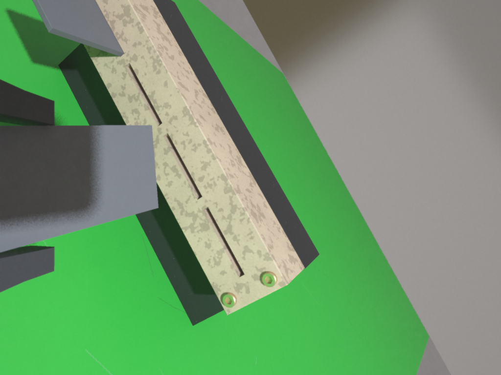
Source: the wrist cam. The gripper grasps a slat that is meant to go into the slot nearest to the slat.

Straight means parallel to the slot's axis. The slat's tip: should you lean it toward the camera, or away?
away
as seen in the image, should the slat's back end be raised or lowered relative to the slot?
it should be raised.
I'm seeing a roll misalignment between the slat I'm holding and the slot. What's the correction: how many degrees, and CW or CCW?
30° CCW
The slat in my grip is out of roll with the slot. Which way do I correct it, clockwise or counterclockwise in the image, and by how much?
Counterclockwise, by 30°.
